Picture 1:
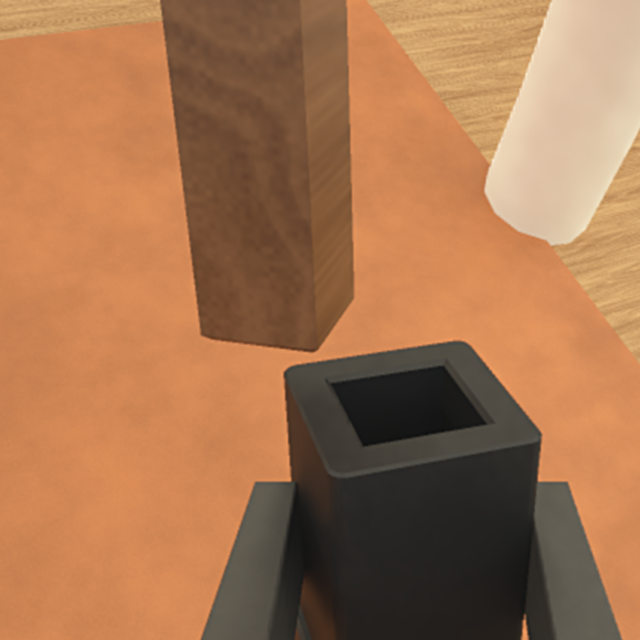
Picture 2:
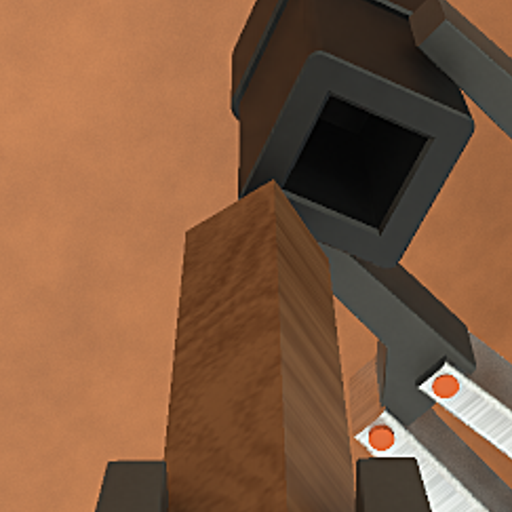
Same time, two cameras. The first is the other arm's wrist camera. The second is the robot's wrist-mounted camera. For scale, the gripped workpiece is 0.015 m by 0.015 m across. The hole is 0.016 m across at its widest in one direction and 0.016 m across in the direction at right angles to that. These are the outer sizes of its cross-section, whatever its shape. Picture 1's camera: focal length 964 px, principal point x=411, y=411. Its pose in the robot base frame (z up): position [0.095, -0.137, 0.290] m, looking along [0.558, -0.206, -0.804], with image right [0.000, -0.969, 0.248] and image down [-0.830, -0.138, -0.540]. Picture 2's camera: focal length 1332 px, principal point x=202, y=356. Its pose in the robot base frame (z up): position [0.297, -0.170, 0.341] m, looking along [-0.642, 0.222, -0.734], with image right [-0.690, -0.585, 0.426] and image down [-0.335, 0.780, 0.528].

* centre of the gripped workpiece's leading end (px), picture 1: x=281, y=322
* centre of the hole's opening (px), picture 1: x=406, y=399
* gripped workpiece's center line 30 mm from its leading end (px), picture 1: x=263, y=79
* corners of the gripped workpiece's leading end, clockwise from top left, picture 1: x=252, y=295, x=345, y=306, x=313, y=352, x=212, y=339
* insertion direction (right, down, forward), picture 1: [-0.01, 0.85, 0.53]
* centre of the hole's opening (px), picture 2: x=354, y=165
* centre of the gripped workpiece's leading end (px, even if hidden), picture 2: x=257, y=242
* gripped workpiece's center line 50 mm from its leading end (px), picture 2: x=259, y=432
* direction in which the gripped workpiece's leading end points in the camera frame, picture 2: [0.03, -0.50, 0.86]
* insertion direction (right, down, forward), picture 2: [0.03, -0.50, 0.86]
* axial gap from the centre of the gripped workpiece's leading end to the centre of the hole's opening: 8 mm
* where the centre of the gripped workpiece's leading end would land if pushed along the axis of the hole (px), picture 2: x=257, y=218
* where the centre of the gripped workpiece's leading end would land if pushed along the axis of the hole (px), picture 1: x=285, y=379
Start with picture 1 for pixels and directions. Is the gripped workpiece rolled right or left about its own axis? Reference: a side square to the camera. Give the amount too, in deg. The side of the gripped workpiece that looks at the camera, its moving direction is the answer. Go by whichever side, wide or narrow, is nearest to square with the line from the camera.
left, 22.4°
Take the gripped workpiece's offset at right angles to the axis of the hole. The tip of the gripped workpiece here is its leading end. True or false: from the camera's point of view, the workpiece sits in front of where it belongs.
False
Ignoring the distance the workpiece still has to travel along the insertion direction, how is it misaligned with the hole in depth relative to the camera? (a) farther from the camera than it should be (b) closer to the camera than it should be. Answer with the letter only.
a
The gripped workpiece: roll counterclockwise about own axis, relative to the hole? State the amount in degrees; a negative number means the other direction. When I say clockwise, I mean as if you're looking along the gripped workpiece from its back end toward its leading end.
-32.7
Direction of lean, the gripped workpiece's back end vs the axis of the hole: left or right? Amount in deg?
left, 0.2°
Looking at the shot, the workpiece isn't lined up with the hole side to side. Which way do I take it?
Right
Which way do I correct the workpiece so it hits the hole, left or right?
right
